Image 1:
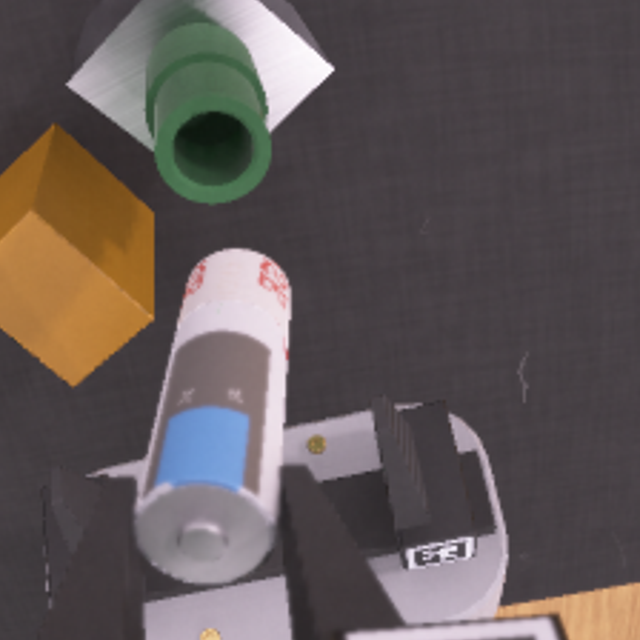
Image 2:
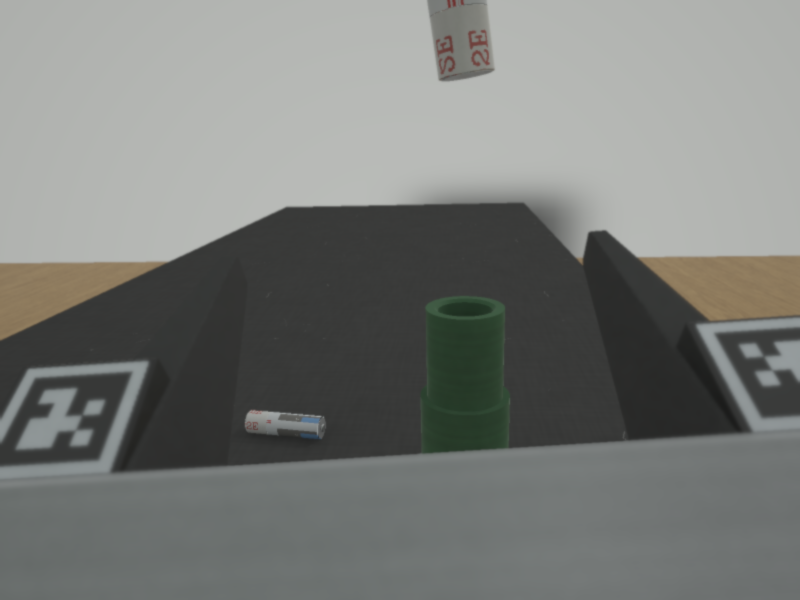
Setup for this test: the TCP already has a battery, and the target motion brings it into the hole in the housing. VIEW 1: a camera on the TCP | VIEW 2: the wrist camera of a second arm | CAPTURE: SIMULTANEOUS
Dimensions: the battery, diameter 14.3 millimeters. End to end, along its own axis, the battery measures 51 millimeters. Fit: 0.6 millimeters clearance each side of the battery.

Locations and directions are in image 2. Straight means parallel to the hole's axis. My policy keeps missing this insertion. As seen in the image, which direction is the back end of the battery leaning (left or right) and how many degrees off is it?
Left, 8.1 degrees
